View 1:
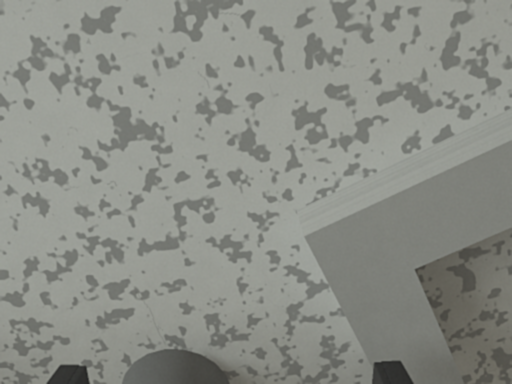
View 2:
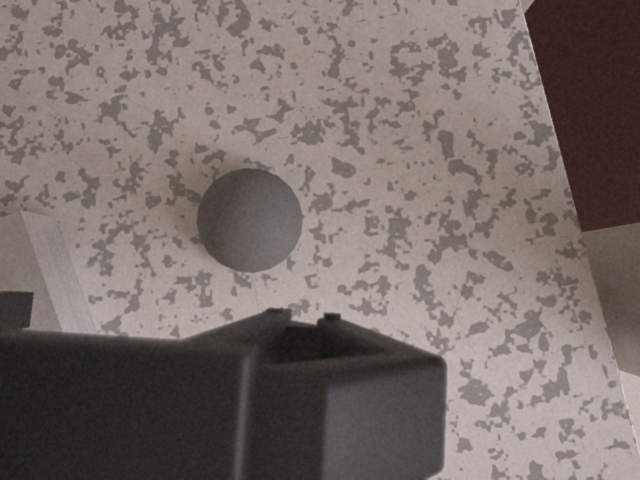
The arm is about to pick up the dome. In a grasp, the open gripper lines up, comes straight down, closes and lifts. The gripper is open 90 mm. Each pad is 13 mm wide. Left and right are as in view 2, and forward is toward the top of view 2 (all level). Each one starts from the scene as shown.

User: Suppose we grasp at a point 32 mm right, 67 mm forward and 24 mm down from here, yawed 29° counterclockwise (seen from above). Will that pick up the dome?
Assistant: No.

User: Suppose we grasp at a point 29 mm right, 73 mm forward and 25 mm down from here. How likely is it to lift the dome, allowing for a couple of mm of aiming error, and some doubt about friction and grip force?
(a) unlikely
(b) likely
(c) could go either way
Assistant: a

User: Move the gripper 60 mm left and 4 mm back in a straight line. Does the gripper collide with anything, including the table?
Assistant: No
